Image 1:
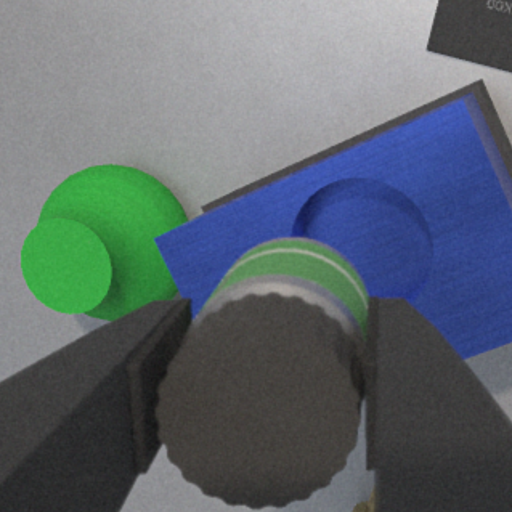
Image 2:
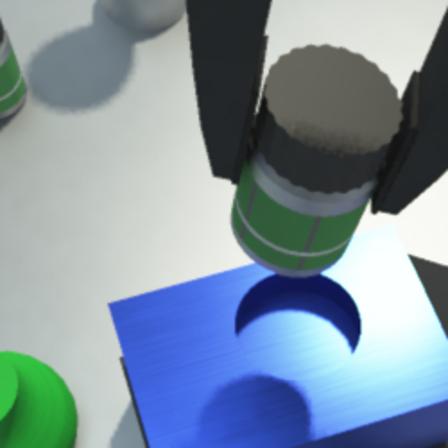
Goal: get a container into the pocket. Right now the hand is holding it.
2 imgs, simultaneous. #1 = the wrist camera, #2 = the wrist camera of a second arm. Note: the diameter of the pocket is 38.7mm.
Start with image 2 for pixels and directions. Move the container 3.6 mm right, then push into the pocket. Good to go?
Not yet. Tilt the container's rear end 11° left, pivoting on its leading end. Then make that move, and guide it straight in.

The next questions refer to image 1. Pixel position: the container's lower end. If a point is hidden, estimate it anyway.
x=295, y=307

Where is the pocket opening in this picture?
x=360, y=249

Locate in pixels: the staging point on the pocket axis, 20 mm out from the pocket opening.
x=342, y=272

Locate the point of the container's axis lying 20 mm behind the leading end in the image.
x=282, y=346

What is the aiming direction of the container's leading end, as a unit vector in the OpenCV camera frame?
[-0.02, -0.17, 0.98]

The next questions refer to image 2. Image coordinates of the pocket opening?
x=298, y=323

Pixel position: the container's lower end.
x=289, y=228

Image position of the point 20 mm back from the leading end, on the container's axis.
x=307, y=177

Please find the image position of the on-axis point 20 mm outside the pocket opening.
x=300, y=286

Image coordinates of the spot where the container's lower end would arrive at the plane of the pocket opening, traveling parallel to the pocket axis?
x=286, y=322

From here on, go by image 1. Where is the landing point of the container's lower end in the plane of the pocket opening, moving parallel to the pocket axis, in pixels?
x=347, y=249
